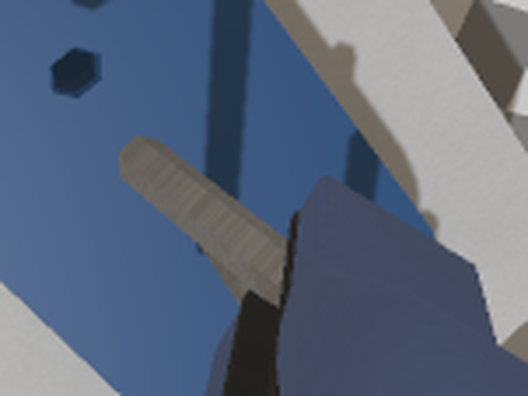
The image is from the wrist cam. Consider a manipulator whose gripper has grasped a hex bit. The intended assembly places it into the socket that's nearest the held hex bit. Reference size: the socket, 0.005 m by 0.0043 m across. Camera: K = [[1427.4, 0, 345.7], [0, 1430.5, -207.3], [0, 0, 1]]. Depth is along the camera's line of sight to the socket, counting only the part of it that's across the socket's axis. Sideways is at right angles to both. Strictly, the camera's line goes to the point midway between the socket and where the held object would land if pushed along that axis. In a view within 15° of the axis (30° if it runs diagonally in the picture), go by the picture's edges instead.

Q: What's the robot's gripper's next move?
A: Tilt the hex bit's back end 10° to the left and 3° further from the camera, pivoting on its tip. Shift the hex bit 2.6 mm nearer to the camera. Then push it straight in.

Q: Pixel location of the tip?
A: [138, 157]

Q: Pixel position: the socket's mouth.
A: [76, 72]

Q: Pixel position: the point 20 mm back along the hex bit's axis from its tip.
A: [252, 250]

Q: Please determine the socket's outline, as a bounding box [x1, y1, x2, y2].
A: [53, 50, 98, 93]

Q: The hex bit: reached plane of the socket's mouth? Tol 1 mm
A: no

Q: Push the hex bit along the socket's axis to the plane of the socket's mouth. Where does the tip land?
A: [91, 88]

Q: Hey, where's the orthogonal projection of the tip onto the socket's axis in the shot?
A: [121, 141]

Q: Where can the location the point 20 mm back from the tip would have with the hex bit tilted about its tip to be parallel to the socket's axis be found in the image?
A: [225, 288]

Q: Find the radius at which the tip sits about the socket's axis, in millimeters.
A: 2.7 mm
